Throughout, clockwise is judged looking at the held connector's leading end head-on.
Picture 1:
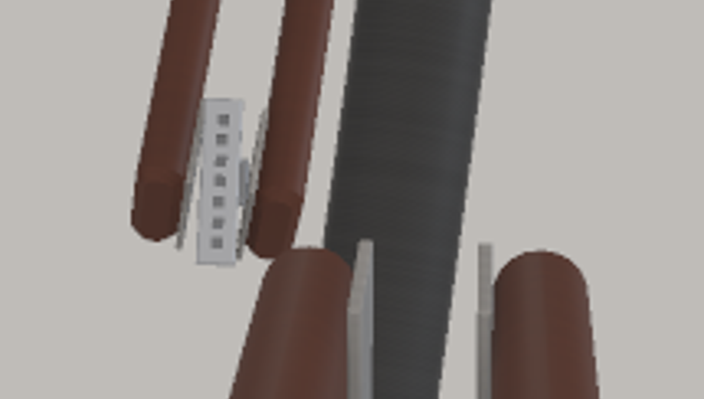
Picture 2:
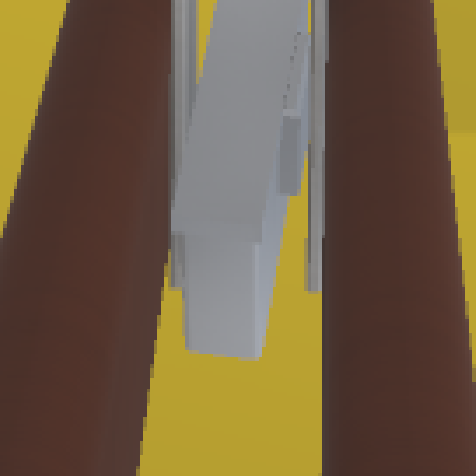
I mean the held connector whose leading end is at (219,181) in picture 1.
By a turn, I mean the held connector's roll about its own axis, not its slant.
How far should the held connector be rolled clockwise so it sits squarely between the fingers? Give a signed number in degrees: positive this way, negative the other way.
7
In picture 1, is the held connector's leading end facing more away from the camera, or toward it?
toward
